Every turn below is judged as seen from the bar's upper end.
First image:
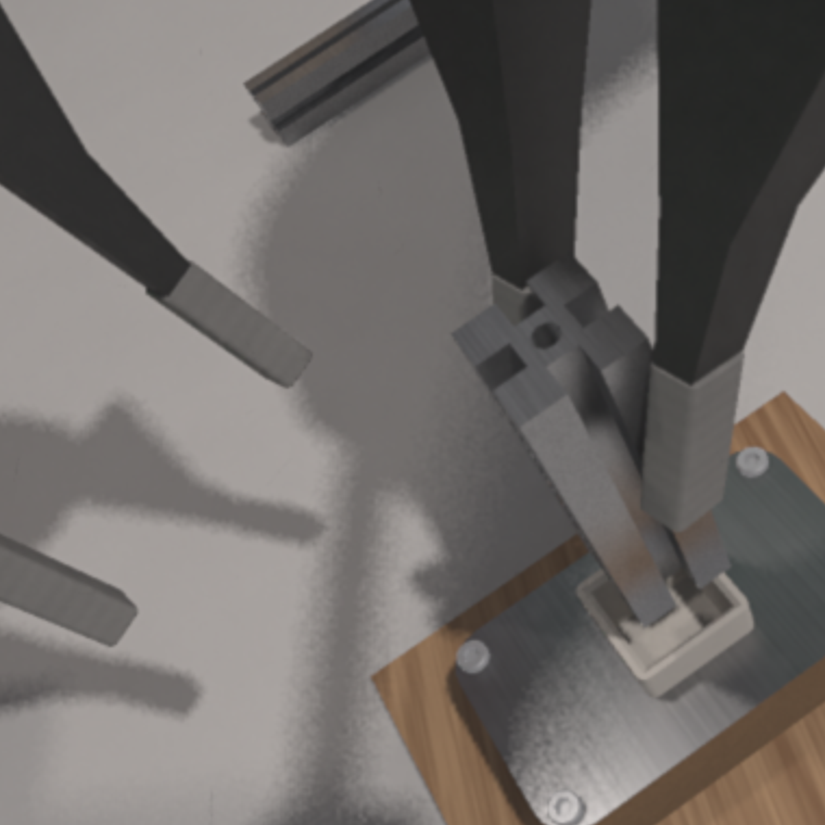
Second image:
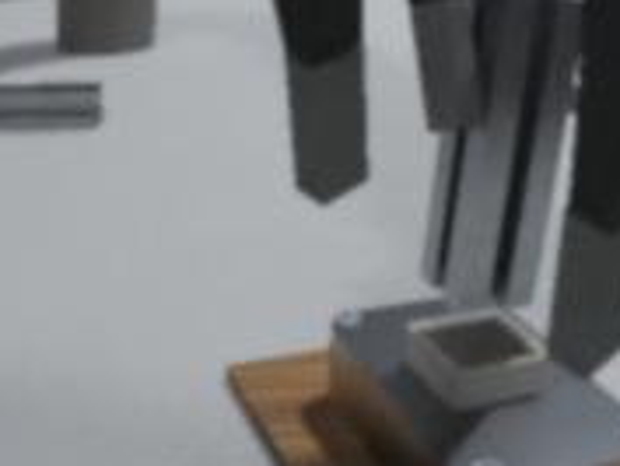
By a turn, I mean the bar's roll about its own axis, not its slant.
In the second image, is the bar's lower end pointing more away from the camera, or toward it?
away

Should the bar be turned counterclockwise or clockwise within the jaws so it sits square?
counterclockwise
